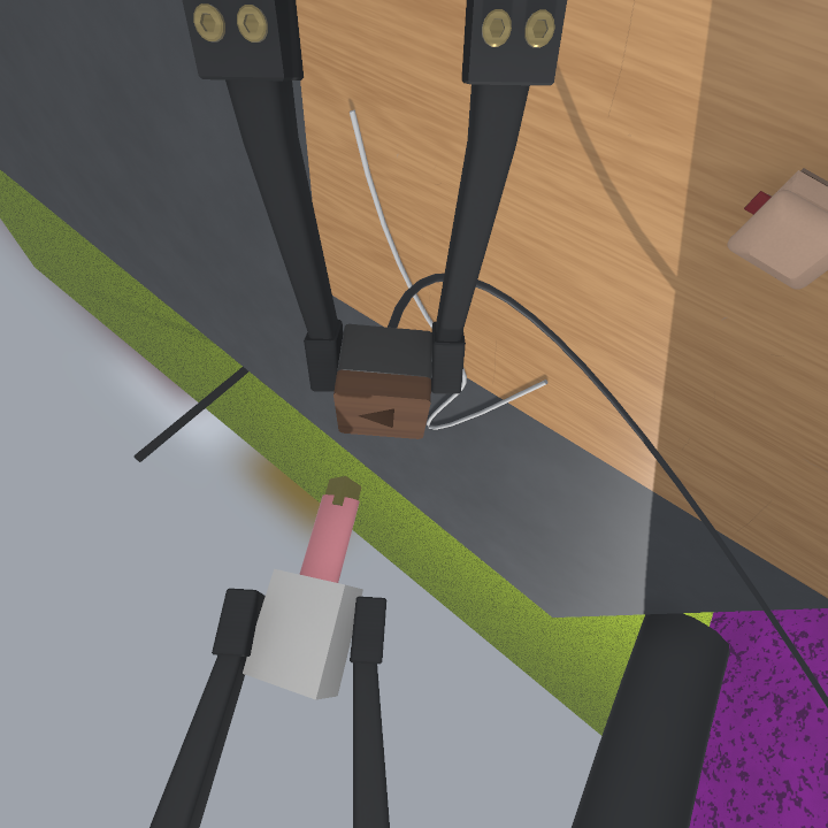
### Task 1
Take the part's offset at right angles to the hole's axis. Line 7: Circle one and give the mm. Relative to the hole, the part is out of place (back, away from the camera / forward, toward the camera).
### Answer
Back, away from the camera, 30 mm

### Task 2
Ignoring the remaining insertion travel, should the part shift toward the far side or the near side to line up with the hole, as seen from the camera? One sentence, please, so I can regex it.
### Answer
It should shift toward the near side.

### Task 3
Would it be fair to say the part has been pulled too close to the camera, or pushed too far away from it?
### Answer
pushed

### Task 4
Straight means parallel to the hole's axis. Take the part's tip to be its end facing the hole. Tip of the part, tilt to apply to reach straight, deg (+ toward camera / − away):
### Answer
-7°

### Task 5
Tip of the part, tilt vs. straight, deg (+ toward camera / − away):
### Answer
7°

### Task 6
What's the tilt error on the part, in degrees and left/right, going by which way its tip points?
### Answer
8° right

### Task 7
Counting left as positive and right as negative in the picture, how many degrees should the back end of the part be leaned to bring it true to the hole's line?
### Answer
-8°

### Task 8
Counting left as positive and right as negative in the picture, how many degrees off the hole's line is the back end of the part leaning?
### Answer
8°

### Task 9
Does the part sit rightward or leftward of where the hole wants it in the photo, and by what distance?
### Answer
Leftward, 9 mm

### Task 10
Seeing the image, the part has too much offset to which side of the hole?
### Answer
The left
